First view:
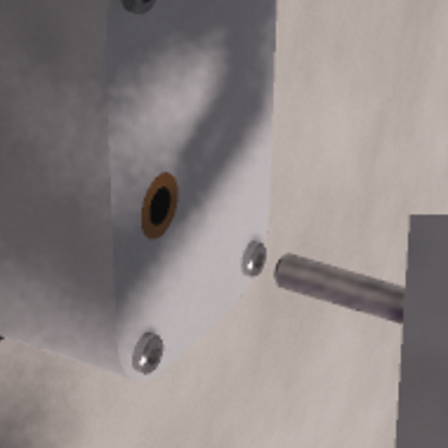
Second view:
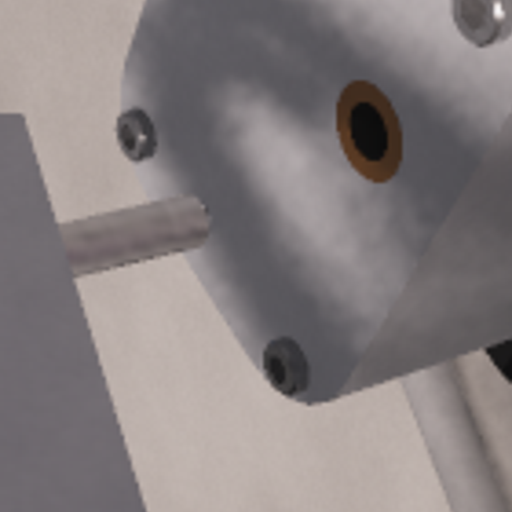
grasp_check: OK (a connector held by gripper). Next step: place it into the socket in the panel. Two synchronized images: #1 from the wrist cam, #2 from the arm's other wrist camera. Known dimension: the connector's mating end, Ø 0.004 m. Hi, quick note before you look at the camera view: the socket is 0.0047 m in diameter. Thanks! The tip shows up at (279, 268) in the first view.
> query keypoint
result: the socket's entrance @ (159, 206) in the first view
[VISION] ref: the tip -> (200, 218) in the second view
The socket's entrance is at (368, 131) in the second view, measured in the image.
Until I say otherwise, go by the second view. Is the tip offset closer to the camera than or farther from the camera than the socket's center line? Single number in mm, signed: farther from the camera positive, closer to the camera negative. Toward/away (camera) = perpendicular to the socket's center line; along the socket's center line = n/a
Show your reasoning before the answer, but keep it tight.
The second view: tip at (200, 218), socket at (368, 131)
The first view: tip at (279, 268), socket at (159, 206)
Let g be the gap along the axis, d the offset away from the second view's camera, and s the offset downward in the second view
s ≈ 2.6 mm
In the second view it looks 12.8 mm out along the axis: 0.83 g + 0.56 d - 0.01 s = 12.8
In the first view it looks 3.1 mm across the axis (down is positive): -1.0 d + 0.01 s = 3.1
Solving: g = 17.5 mm, d = -3.1 mm
Answer: -3.1

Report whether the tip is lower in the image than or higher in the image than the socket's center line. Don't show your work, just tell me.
lower

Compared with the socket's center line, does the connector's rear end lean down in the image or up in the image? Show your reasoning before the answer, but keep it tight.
Tip at (200, 218)
10 mm back along its center line: (77, 248)
If it were straight, that would be at (78, 255)
The difference has a component of 7.7 px up in the image
At about 14.18 px/mm, that's 7.7 / 14.18 = 0.5 mm
Its rear end leans asin(0.5 / 10) = 3° that way, so its tip points down in the image
Answer: up

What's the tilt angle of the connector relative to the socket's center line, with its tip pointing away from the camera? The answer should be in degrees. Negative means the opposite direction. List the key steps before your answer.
If it were straight, the connector would be seen about 61° from end-on
It's seen about 61° from end-on
Its rear end leans 61 - 61 = 0°
Answer: 0
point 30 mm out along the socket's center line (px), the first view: (396, 273)
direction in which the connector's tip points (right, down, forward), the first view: [-0.93, -0.28, 0.23]
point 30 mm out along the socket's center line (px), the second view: (20, 235)
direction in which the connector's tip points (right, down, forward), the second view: [0.93, -0.22, 0.29]
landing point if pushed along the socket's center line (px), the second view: (401, 157)
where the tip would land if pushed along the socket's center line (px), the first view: (142, 228)
